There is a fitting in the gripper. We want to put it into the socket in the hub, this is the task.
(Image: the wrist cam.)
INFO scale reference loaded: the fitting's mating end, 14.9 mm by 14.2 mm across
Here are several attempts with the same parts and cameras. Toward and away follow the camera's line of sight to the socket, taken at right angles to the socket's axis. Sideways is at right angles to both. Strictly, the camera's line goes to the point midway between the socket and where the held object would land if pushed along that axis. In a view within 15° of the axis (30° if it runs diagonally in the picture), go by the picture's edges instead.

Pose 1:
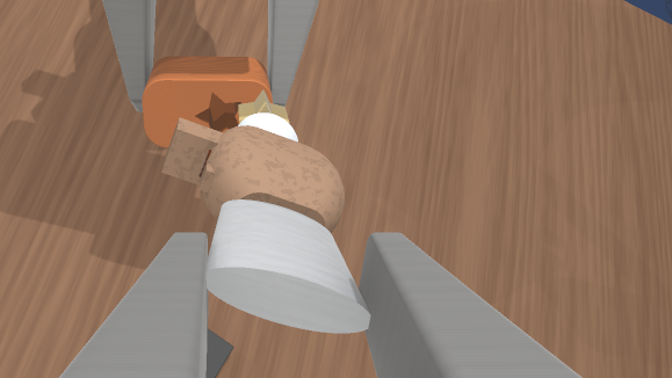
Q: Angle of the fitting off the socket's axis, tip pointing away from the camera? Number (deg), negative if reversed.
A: 0
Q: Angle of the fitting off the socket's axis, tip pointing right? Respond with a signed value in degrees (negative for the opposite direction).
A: 0
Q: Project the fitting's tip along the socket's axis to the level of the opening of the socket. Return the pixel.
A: (256, 84)
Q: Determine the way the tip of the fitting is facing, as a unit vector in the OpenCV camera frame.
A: [-0.02, -0.54, 0.84]
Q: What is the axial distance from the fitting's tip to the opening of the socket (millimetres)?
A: 27.4 mm

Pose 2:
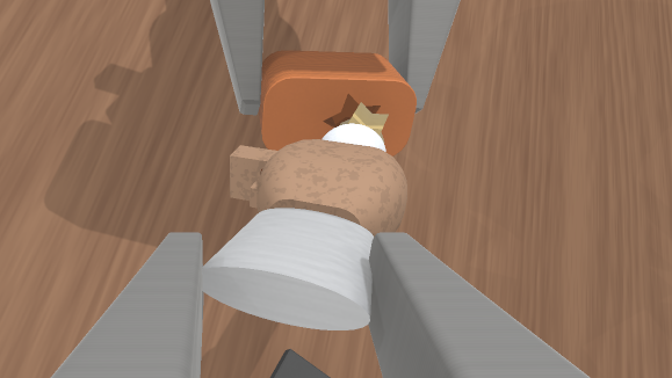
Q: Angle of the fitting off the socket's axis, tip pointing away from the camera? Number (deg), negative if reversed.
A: 14
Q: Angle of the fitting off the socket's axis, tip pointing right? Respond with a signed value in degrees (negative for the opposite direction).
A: 18
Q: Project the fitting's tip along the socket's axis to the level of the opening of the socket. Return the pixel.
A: (364, 121)
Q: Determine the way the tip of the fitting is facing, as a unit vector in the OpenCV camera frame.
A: [0.36, -0.49, 0.80]
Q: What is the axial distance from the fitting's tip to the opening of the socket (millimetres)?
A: 3.0 mm

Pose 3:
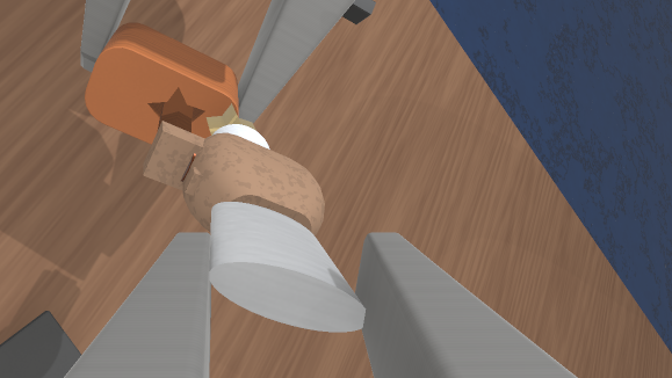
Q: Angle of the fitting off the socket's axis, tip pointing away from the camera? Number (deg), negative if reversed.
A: 5
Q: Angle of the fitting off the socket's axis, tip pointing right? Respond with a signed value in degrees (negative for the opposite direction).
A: -7
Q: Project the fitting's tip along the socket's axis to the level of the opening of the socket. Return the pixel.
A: (227, 122)
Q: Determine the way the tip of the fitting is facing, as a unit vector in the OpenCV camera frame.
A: [-0.15, -0.49, 0.86]
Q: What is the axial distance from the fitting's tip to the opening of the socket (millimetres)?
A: 3.1 mm

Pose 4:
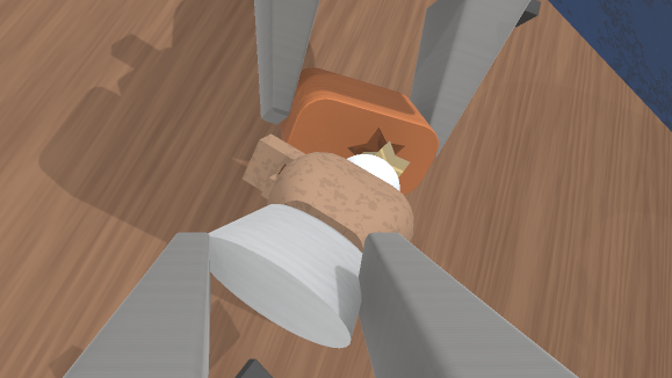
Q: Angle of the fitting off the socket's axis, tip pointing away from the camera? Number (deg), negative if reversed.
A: 24
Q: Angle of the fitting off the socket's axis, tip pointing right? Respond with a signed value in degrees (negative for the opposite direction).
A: 18
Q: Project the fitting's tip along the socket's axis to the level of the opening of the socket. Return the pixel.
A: (381, 156)
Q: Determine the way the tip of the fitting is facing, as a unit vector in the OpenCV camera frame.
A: [0.45, -0.34, 0.83]
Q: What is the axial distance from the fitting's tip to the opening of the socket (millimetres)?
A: 4.9 mm

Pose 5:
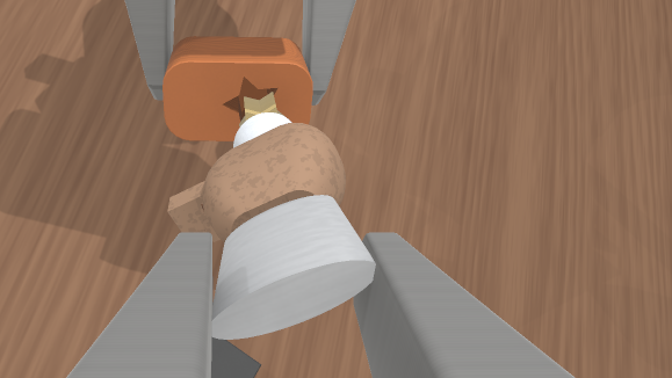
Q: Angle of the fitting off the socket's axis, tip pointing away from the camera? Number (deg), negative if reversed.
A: 0
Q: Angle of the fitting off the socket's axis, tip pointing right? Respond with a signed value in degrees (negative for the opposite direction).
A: -1
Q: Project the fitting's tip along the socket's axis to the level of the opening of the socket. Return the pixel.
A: (260, 107)
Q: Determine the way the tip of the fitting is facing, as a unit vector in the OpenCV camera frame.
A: [-0.02, -0.54, 0.84]
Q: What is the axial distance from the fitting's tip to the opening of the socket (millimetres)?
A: 3.9 mm

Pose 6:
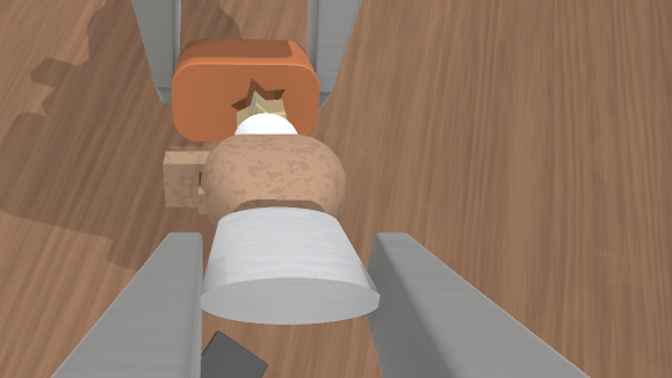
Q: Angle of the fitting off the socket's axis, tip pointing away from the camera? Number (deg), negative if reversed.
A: 0
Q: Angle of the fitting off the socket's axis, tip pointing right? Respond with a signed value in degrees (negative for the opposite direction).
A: 0
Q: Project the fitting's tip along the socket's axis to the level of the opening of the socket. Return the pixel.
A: (260, 106)
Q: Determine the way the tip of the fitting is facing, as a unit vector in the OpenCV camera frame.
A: [-0.02, -0.54, 0.84]
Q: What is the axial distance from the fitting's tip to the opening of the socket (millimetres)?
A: 5.5 mm

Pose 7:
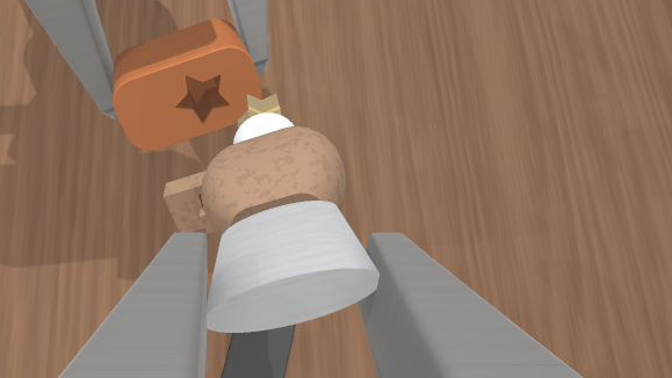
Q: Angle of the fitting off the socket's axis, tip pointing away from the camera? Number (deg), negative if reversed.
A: 7
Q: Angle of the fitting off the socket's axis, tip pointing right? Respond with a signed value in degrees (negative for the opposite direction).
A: 7
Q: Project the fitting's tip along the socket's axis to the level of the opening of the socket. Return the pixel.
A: (253, 96)
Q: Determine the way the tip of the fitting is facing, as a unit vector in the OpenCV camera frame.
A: [-0.02, -0.54, 0.84]
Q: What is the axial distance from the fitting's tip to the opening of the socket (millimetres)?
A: 12.0 mm

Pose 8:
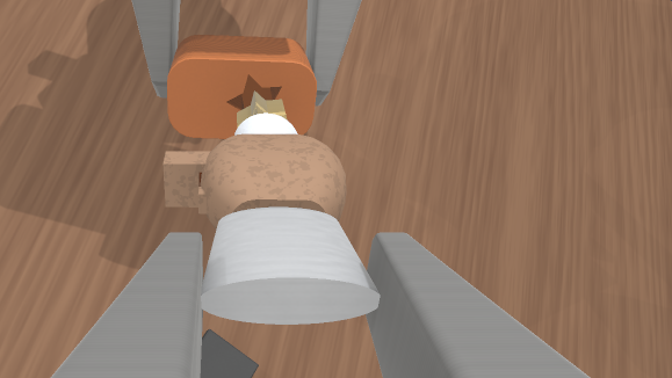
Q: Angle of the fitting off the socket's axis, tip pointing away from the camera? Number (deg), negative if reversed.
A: 0
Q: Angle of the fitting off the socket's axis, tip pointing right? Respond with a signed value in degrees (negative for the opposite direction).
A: -1
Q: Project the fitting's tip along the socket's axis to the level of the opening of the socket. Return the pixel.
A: (260, 107)
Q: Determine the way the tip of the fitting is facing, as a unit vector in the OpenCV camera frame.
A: [-0.02, -0.54, 0.84]
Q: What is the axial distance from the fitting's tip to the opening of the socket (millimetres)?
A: 4.6 mm
